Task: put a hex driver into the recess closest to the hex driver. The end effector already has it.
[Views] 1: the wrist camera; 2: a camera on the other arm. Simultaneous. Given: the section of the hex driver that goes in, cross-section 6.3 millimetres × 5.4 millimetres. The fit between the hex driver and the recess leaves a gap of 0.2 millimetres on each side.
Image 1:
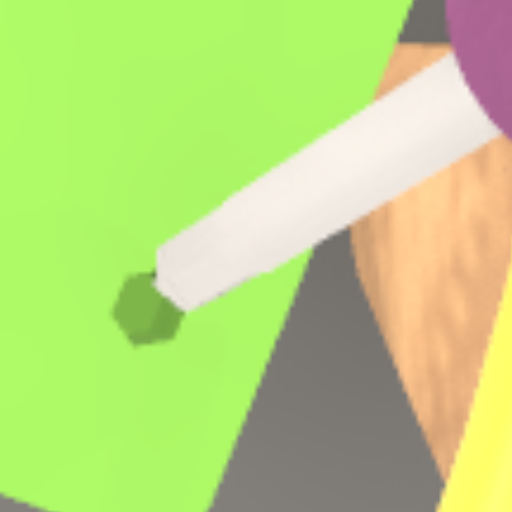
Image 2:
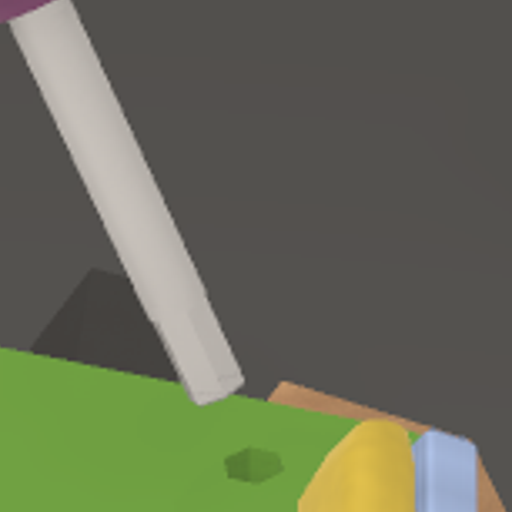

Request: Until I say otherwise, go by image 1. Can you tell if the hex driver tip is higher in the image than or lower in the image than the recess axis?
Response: Higher
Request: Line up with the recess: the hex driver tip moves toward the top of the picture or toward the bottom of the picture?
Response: Down
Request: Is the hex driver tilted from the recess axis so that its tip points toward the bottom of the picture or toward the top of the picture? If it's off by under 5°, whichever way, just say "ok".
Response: Down
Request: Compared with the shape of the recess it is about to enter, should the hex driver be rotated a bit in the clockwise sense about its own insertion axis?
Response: Yes
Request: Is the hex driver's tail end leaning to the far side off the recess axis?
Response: Yes
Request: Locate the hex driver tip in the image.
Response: (183, 275)
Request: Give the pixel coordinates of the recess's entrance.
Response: (150, 307)
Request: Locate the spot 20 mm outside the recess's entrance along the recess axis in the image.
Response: (223, 332)
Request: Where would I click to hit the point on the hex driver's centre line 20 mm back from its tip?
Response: (325, 187)
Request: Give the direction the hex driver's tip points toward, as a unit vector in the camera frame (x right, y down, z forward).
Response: [-0.61, 0.42, 0.67]
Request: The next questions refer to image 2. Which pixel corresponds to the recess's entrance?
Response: (253, 465)
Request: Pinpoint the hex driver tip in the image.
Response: (218, 393)
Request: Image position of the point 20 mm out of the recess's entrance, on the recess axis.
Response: (247, 301)
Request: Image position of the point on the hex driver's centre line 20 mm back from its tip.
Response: (135, 216)
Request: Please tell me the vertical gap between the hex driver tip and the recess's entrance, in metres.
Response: 0.0091
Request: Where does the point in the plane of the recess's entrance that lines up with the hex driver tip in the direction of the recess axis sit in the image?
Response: (222, 465)
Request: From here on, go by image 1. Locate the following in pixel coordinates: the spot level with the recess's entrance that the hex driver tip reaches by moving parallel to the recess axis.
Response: (152, 267)
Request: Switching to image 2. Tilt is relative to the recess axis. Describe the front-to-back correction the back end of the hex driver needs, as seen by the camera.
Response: Leaning toward the camera
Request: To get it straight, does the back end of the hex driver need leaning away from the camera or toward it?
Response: Toward the camera
